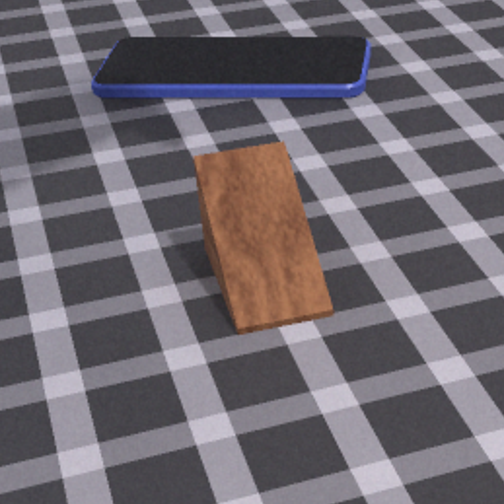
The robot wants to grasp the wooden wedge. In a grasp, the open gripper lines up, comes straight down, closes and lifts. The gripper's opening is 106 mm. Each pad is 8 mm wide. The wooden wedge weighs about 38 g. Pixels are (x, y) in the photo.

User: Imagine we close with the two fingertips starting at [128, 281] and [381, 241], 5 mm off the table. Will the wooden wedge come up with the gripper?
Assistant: Yes.
